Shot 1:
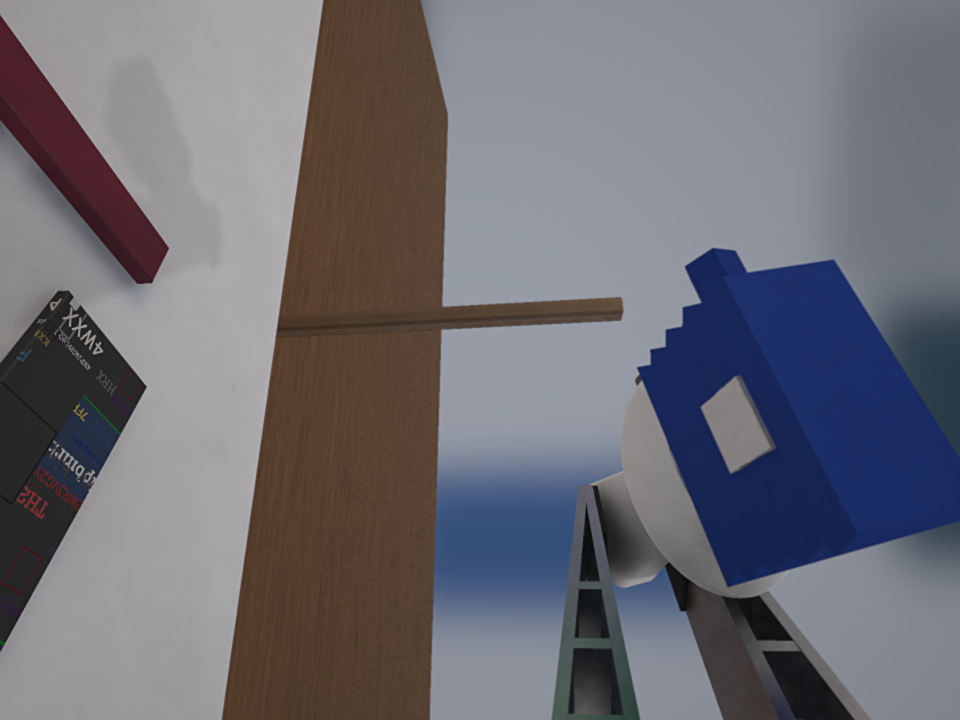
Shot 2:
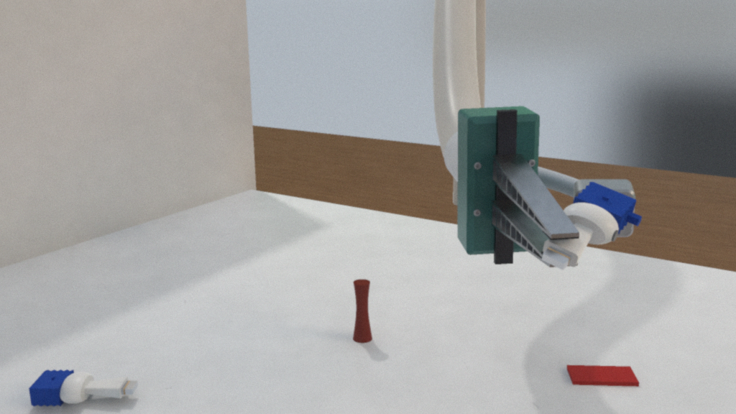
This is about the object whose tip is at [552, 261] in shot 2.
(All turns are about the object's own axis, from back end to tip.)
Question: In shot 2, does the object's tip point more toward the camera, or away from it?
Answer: toward
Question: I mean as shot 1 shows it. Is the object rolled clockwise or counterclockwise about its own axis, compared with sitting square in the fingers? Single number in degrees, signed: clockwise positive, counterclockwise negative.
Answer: -16
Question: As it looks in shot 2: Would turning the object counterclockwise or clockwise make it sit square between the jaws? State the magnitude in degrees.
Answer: counterclockwise, 16°
